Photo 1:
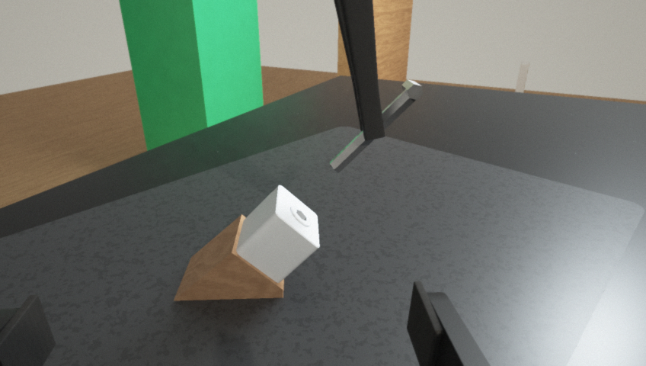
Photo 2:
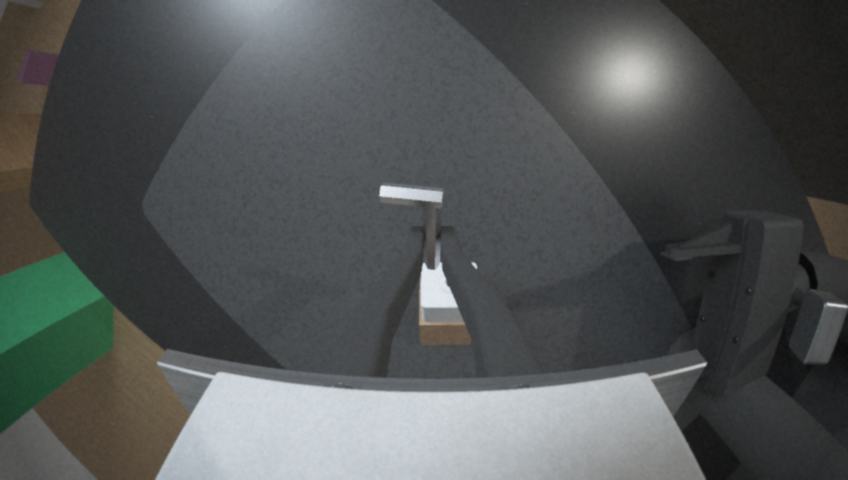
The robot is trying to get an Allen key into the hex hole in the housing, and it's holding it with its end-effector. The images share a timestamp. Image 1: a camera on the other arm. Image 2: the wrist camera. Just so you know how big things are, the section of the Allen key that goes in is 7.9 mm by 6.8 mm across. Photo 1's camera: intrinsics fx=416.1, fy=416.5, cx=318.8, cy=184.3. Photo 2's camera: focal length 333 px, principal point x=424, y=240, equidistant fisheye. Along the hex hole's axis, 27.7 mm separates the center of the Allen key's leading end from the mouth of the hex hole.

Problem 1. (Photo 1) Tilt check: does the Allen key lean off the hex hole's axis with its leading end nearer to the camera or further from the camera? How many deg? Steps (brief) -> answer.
If it were straight, the Allen key would be seen about 77° from end-on
It's seen about 77° from end-on
Its tail end leans 77 - 77 = 0°
Answer: 0°

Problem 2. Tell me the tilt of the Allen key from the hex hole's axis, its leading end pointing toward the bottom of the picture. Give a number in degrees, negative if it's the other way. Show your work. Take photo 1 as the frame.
Leading end at x=333, y=167
50 mm back along its center line: x=405, y=99
If it were straight, that would be at x=405, y=99
The difference has a component of 0.0 px toward the bottom of the picture
At about 2.02 px/mm, that's 0.0 / 2.02 = 0.0 mm
Its tail end leans asin(0.0 / 50) = 0° that way
Answer: 0

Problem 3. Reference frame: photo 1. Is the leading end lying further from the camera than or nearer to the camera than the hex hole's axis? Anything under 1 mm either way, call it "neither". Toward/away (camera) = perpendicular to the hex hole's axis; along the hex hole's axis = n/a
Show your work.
Photo 1: leading end at x=333, y=167, hex hole at x=301, y=215
Photo 2: leading end at x=432, y=264, hex hole at x=451, y=281
Let g be the gap along the axis, d the offset away from photo 1's camera, and s the offset downward in photo 1
s ≈ -6.3 mm
In photo 1 it looks 29.4 mm out along the axis: 0.93 g + 0.36 d + 0.01 s = 29.4
In photo 2 it looks -11.1 mm across the axis (right is positive): -0.98 d + 0.21 s = -11.1
Solving: g = 27.8 mm, d = 10.0 mm
Answer: Further

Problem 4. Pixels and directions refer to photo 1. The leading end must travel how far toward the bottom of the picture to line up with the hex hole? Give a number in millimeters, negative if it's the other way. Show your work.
Leading end at x=333, y=167, hex hole at x=301, y=215
Gap along the axis ≈ 27.7 mm
Pushed straight in, it lands at x=298, y=202
Its miss has a component of 11.8 px toward the top of the picture
Scale that way ≈ 1.87 px/mm
Offset = 11.8 / 1.87 = 6.3 mm
Answer: 6.3

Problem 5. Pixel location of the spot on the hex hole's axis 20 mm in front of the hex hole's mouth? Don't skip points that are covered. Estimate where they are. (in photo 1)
x=328, y=190

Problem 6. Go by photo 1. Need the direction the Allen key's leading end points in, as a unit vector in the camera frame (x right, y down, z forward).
[-0.70, 0.66, 0.28]

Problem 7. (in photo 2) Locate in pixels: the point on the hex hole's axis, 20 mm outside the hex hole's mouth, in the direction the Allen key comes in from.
x=453, y=266

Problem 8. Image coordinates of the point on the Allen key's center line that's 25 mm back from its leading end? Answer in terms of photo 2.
x=432, y=239

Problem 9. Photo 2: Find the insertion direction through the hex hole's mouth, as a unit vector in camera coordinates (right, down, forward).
[0.02, 0.52, 0.85]

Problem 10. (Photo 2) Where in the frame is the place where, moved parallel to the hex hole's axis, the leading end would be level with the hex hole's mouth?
x=432, y=285
